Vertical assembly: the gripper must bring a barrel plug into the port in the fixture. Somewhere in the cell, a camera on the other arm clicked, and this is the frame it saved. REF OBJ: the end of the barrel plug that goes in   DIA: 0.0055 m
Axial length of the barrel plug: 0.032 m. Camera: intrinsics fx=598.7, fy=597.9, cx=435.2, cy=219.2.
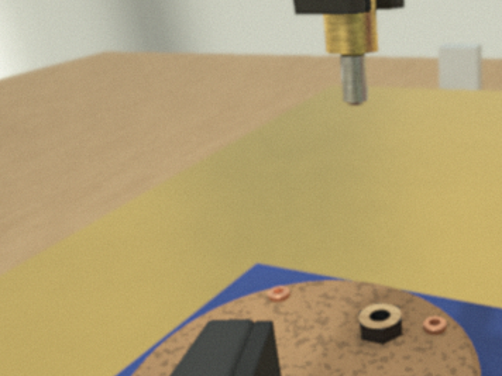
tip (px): (356, 103)
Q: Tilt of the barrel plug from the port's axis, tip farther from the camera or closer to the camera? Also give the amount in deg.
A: closer, 5 deg
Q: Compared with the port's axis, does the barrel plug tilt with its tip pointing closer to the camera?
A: yes
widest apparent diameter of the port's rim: 22 px
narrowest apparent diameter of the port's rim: 13 px
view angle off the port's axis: 55 deg
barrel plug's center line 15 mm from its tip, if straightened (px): (348, 32)
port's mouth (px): (380, 315)
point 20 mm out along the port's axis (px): (373, 251)
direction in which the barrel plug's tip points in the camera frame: [0.02, 0.93, 0.37]
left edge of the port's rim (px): (369, 316)
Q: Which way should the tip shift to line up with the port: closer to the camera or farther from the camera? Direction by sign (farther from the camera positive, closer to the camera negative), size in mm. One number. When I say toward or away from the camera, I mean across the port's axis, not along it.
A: 7
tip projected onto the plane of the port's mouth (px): (378, 331)
